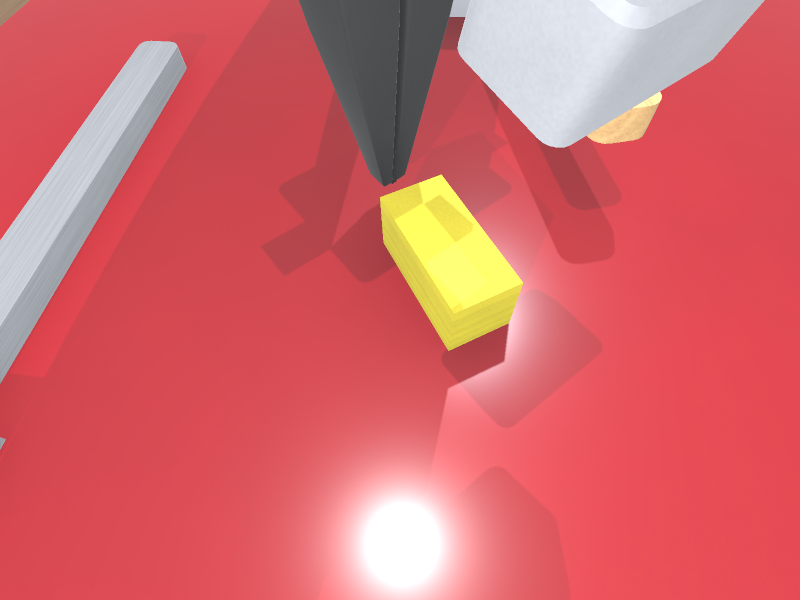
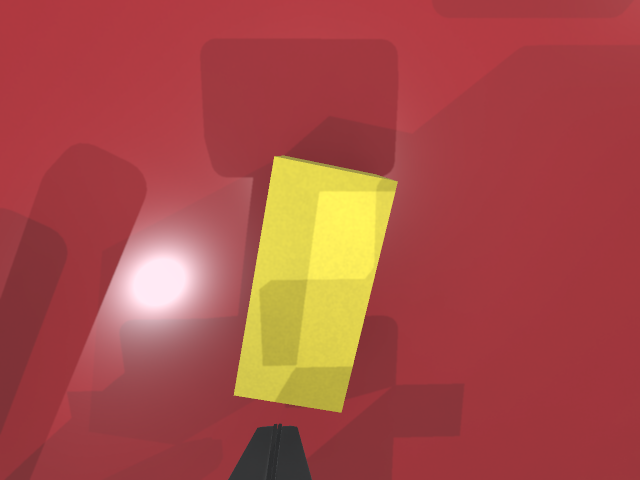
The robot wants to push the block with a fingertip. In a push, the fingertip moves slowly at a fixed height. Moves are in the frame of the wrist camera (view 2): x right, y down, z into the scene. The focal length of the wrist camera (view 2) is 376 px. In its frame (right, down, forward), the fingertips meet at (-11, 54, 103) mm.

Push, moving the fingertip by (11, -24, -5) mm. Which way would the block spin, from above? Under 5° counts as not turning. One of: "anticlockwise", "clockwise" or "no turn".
anticlockwise
